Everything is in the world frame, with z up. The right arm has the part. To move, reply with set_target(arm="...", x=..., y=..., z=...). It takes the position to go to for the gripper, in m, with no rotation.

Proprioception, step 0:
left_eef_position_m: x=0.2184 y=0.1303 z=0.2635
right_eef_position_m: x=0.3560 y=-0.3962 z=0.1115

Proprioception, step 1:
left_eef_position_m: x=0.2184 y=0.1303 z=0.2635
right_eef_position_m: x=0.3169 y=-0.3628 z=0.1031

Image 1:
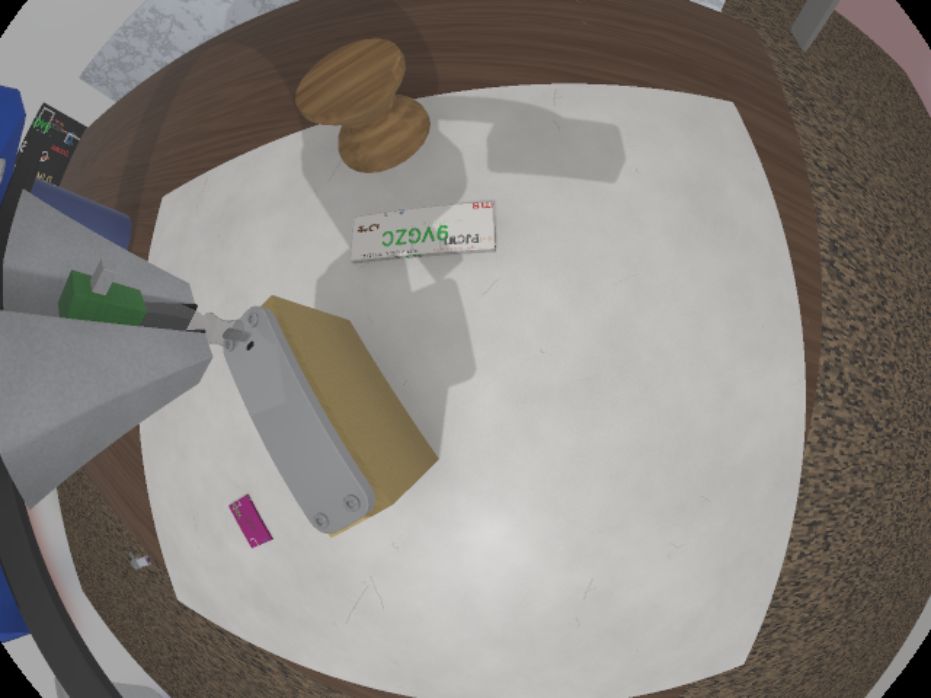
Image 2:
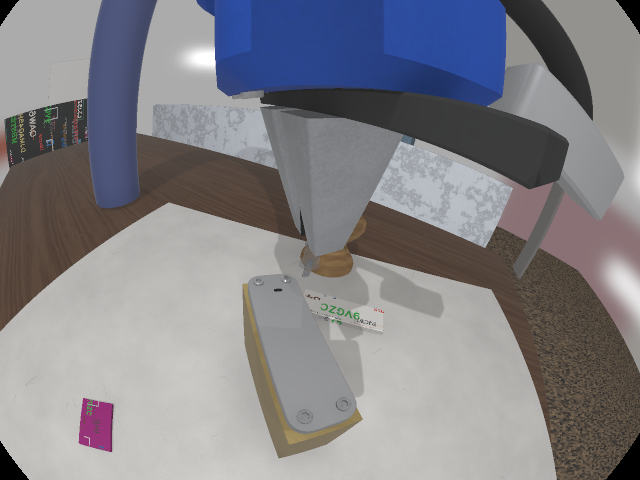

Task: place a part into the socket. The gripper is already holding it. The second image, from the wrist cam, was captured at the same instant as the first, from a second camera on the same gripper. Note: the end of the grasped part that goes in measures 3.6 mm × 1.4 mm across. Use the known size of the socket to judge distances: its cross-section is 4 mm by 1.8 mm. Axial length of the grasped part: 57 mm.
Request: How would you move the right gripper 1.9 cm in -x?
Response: set_target(arm="right", x=0.2979, y=-0.3628, z=0.1031)

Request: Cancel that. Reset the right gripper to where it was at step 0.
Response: set_target(arm="right", x=0.3560, y=-0.3962, z=0.1115)

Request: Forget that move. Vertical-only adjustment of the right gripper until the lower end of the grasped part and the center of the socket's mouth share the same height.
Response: set_target(arm="right", x=0.3169, y=-0.3628, z=0.0905)
